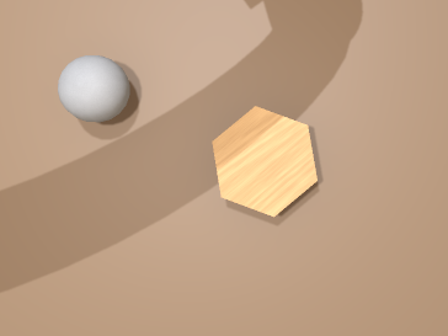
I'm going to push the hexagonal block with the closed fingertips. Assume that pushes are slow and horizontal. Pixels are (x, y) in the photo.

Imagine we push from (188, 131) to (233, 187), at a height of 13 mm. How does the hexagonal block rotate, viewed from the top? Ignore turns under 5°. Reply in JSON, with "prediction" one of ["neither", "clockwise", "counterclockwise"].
{"prediction": "counterclockwise"}
